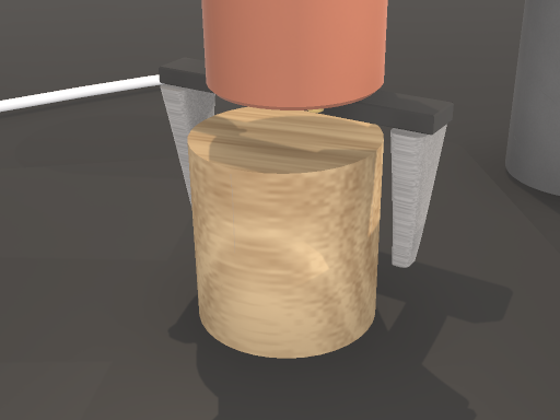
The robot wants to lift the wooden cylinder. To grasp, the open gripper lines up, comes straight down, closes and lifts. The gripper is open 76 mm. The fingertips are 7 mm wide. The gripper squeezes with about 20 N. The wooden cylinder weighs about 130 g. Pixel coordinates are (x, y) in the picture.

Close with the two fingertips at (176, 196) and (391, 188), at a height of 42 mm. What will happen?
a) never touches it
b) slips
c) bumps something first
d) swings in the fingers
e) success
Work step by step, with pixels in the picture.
Way in: clear.
The fingers overlap it by 25 mm from their tips.
Width at the pads: 63 mm
Once gripped, the pads press on it about 10° from head-on.
Weight: about 130 g
Center of mass: (286, 225), 9 mm horizontally from the middle of where it's gripped
The pads can hold that.
Answer: e
